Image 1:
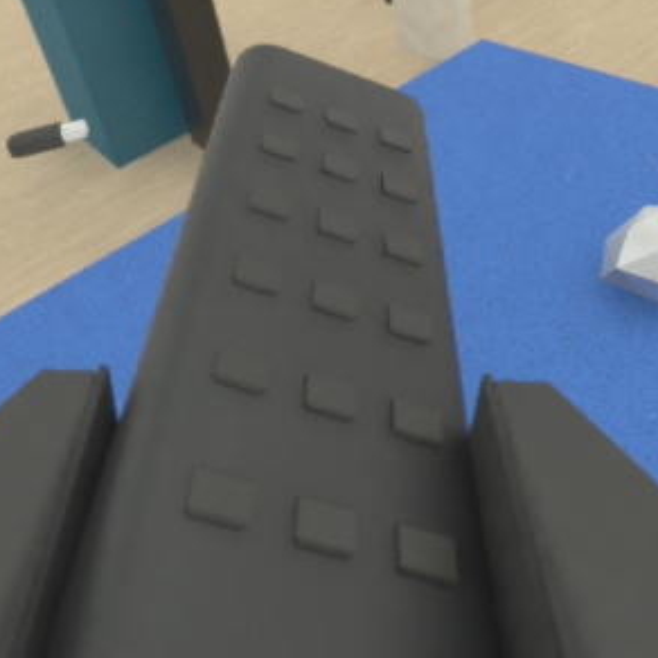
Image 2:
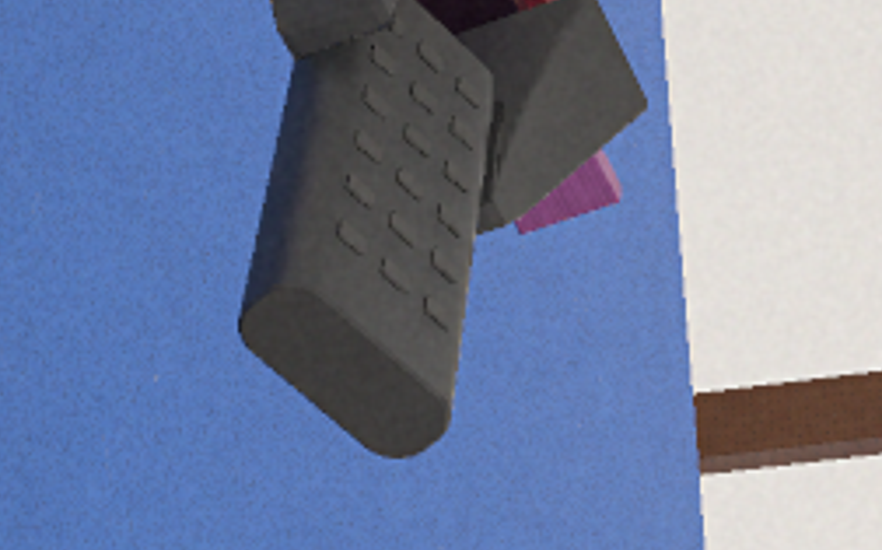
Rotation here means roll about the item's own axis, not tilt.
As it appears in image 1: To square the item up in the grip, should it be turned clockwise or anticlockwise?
Anticlockwise
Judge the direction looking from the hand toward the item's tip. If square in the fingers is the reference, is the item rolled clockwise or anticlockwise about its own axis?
Clockwise
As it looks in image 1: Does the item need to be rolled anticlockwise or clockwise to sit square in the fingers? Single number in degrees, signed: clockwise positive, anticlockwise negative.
-20
